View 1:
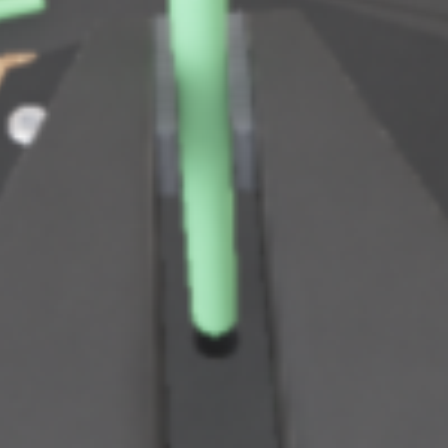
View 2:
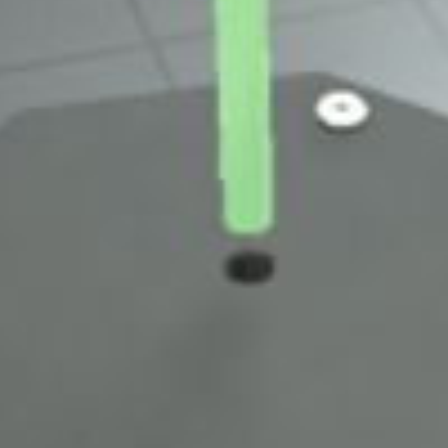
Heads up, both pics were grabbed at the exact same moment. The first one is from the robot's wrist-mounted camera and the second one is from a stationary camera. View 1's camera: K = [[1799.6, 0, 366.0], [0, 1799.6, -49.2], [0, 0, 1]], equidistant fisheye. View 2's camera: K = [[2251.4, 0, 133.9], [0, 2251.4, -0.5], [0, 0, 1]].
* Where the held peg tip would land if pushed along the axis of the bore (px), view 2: (250, 266)
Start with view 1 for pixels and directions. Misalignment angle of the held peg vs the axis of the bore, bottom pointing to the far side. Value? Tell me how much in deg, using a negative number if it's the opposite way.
0.0
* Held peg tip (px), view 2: (248, 221)
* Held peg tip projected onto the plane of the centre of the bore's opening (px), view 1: (216, 338)
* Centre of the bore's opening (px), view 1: (216, 338)
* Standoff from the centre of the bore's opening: 5 mm
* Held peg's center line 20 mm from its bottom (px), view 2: (241, 28)
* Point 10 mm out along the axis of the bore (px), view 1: (214, 291)
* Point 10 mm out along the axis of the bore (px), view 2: (246, 175)
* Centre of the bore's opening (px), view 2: (249, 266)
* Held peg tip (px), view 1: (215, 315)
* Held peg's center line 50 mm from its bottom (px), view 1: (198, 8)
